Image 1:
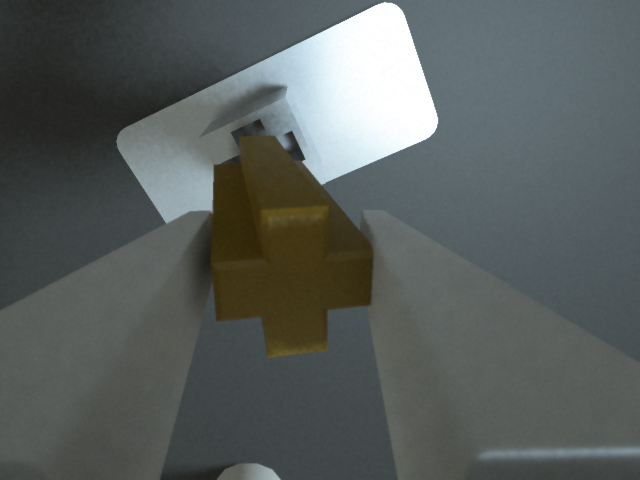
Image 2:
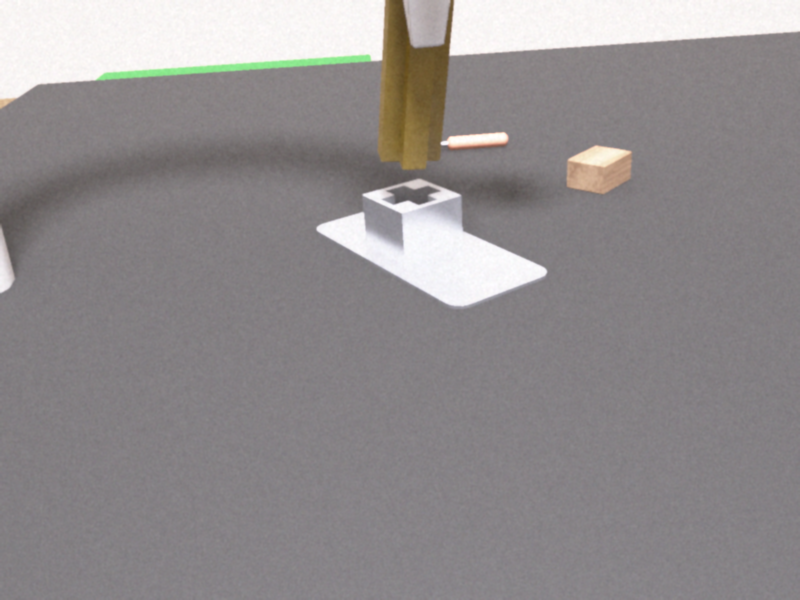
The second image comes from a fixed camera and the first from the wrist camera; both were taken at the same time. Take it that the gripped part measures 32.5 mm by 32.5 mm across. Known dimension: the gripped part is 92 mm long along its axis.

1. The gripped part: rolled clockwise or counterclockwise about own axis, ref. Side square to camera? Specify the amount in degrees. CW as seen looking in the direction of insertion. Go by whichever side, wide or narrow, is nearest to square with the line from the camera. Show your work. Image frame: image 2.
Across its tip, its midline runs from [381, 157] to [435, 156]
Square to the camera, that would run from [381, 155] to [435, 159]
So it's rolled about 12° counterclockwise
Answer: Counterclockwise, 12 degrees

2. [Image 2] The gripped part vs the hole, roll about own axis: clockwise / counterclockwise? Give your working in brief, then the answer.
Across its tip, its midline runs from [381, 157] to [435, 156]
Matched to the hole, that would run from [385, 163] to [430, 151]
So it's rolled about 25° clockwise
Answer: Clockwise

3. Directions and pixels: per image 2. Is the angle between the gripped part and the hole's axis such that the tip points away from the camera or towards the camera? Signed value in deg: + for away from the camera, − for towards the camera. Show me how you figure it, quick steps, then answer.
If it were straight, the gripped part would be seen about 73° from end-on
It's seen about 64° from end-on
Its rear end leans 73 - 64 = 9° towards the camera, so its tip points away from the camera
Answer: 9

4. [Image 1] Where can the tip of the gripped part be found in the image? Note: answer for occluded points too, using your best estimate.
[258, 178]

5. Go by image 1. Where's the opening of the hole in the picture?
[263, 161]

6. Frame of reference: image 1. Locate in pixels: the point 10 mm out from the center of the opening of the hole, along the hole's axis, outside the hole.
[261, 168]

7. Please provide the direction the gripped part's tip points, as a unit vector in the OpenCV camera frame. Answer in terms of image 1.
[-0.20, -0.34, 0.92]

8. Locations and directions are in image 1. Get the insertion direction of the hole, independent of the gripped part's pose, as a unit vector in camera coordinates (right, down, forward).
[-0.03, -0.43, 0.90]

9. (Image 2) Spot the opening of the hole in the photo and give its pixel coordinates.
[411, 195]

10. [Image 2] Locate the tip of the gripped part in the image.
[408, 157]

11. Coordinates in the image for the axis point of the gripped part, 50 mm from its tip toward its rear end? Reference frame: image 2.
[414, 68]

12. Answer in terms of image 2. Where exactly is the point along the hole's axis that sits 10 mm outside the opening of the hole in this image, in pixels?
[410, 178]

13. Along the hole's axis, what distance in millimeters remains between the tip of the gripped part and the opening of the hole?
21.9 mm

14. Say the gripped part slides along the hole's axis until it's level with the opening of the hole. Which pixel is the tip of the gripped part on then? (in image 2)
[410, 195]

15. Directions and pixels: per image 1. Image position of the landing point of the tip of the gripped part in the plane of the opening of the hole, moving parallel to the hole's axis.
[263, 161]

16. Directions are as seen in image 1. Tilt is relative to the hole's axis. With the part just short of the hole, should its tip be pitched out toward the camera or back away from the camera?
Out toward the camera

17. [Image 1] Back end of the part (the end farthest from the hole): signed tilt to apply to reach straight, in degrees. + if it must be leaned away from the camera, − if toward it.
8°
